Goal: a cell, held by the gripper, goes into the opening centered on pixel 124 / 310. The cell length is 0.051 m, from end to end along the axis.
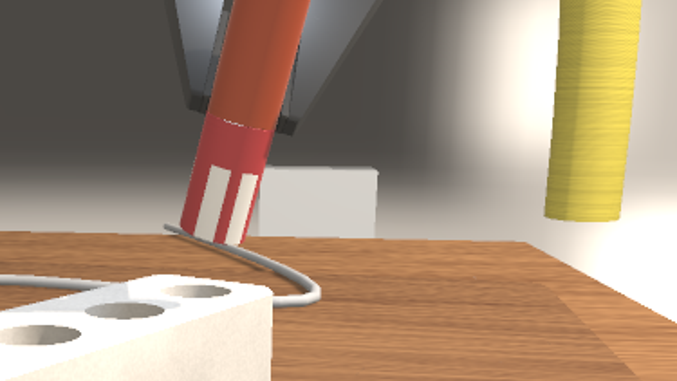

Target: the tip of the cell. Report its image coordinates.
(211, 233)
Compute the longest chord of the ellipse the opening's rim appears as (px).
80
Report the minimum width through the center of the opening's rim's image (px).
17
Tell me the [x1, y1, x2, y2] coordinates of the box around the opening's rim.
[84, 302, 164, 319]
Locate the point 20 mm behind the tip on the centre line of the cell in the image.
(235, 141)
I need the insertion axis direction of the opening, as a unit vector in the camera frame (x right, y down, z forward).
[-0.01, 0.96, 0.26]
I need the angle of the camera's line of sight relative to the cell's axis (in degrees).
75
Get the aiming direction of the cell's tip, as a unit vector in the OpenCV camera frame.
[-0.25, 0.89, 0.39]
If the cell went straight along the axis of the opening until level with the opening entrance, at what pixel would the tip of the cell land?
(210, 306)
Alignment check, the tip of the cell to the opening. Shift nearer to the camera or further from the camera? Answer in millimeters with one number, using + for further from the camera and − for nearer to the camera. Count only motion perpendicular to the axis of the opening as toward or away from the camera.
-4.9
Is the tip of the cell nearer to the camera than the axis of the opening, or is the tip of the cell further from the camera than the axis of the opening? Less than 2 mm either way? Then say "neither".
Further
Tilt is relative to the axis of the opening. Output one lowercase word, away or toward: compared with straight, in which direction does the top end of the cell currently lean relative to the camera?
toward
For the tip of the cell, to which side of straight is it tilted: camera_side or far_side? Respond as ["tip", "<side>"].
["tip", "far_side"]
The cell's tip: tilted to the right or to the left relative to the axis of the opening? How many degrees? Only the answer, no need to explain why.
13° left
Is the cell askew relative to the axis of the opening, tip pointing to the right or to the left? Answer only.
Left
